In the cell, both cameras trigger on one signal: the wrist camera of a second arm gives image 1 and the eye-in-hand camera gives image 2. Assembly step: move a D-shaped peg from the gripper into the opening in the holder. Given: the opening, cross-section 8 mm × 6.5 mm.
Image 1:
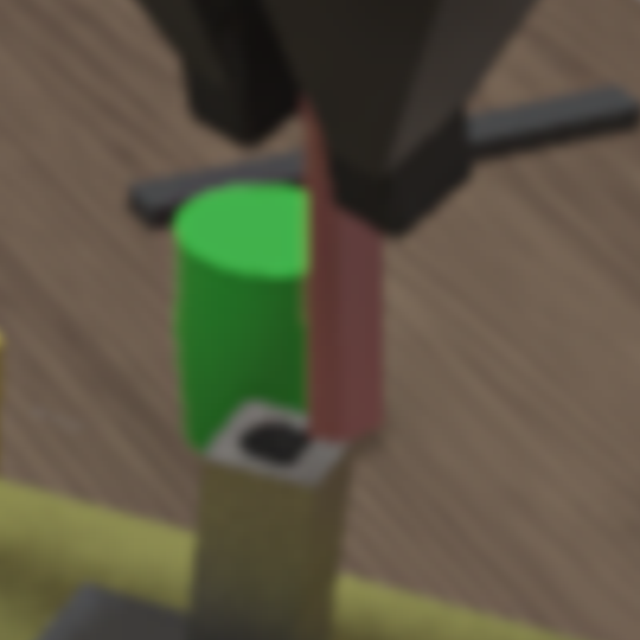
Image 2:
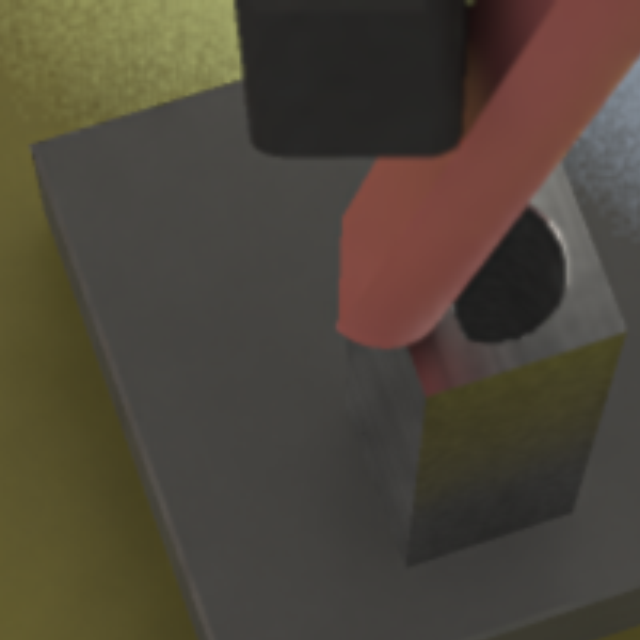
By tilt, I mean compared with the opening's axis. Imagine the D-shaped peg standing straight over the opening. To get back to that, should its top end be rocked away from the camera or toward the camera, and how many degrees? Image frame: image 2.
Away from the camera, 2 degrees.

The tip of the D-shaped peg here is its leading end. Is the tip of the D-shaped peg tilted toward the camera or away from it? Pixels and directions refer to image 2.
away

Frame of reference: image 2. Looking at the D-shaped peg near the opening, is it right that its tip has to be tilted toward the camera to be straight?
Yes

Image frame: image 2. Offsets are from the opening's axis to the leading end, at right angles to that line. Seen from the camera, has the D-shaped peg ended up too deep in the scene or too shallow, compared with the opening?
Too shallow

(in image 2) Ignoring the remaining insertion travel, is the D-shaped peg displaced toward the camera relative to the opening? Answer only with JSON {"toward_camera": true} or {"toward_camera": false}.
{"toward_camera": true}

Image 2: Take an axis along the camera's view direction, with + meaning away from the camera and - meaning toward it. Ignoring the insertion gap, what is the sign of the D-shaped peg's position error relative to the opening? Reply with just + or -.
-

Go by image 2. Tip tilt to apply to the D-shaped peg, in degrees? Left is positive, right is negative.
-12°

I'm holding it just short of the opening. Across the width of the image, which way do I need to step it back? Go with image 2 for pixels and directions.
To the right.

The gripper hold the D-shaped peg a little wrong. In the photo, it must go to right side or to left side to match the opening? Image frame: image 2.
Right side

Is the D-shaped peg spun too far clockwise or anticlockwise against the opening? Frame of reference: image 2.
clockwise

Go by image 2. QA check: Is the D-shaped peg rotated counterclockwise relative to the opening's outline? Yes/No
No
